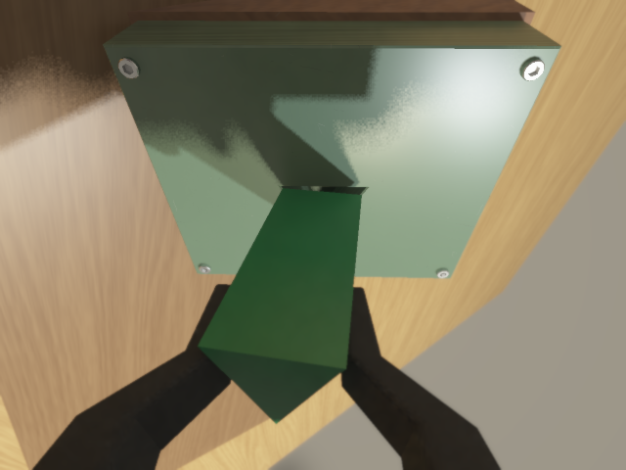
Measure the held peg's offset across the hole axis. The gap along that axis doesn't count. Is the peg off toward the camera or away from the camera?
toward the camera
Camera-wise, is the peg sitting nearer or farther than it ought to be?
nearer
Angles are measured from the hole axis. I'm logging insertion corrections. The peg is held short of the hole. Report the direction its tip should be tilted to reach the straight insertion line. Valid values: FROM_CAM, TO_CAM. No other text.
TO_CAM
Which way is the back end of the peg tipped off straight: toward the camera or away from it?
The back end is tipped toward the camera.
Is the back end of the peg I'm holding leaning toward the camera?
Yes.
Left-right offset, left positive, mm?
0.8 mm
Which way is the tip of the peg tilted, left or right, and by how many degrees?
Right, 8 degrees
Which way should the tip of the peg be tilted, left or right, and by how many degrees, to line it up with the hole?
Left, 8 degrees
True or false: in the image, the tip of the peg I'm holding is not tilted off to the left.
True
